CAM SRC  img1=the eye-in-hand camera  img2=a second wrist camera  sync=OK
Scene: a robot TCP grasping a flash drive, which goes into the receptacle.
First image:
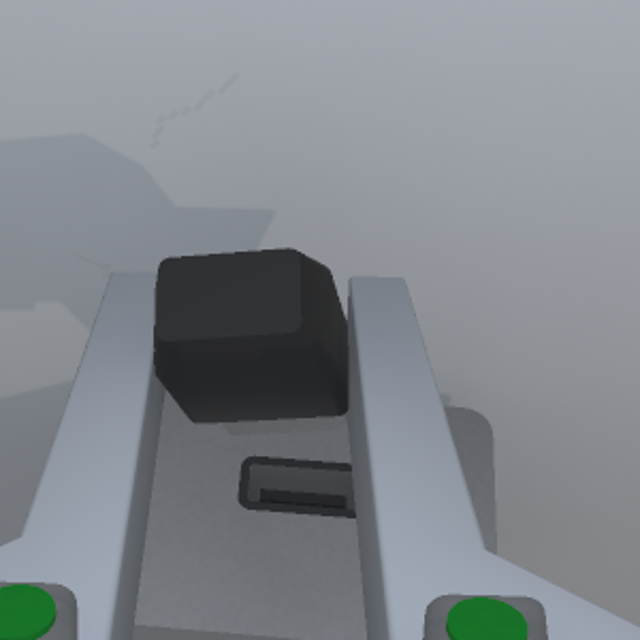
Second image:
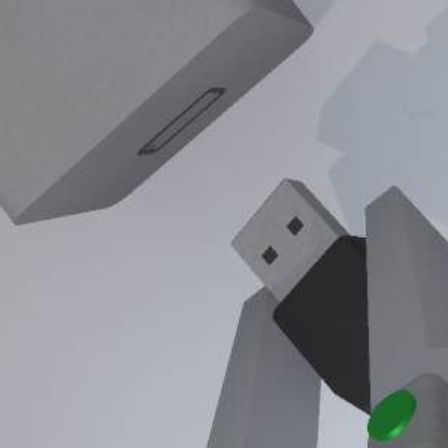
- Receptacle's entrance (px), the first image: [304, 486]
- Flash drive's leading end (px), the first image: [288, 411]
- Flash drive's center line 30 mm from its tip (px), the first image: [231, 299]
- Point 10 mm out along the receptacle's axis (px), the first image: [308, 438]
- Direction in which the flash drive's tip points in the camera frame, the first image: [0.20, 0.36, 0.91]
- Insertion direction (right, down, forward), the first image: [0.01, 0.61, 0.79]
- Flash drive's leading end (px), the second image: [265, 212]
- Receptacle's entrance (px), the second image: [181, 121]
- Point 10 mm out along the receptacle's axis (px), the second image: [225, 180]
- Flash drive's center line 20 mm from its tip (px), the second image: [360, 320]
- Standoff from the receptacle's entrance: 17 mm
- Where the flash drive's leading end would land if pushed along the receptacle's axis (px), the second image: [189, 111]
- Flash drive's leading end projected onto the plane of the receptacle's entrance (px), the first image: [283, 497]
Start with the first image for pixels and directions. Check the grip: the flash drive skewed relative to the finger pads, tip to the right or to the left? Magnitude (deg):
Right, 10.4°
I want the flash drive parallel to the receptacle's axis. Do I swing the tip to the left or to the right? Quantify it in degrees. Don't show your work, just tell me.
Left, 9.4°
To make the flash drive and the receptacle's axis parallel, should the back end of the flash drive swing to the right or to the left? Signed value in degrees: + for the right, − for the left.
+9.4
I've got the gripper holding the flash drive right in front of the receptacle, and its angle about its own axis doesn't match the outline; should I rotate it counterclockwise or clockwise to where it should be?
Rotate it 3.7° clockwise.
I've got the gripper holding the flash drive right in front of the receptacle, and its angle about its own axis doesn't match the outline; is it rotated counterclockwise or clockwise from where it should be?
It's rotated 3.7° counterclockwise from where it should be.
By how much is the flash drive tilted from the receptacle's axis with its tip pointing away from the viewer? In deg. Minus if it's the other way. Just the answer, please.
+17.2
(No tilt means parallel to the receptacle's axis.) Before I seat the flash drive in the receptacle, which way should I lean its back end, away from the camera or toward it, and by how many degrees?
Away from the camera, by 17.2 degrees.
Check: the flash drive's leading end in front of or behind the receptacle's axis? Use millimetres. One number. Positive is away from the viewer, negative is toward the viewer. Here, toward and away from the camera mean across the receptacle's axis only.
-2
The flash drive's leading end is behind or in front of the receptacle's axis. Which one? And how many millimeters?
In front, 2 mm
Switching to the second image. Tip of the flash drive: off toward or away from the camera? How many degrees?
Away, 19.1°
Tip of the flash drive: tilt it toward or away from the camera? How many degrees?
Toward, 19.1°
